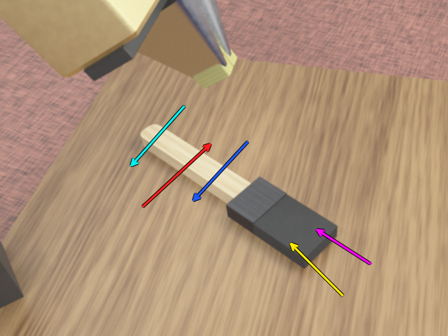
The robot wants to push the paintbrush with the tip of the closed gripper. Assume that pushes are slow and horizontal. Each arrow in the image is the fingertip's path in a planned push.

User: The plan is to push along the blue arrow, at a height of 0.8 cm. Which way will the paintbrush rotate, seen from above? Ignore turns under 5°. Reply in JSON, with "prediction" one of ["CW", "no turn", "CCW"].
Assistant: {"prediction": "CCW"}
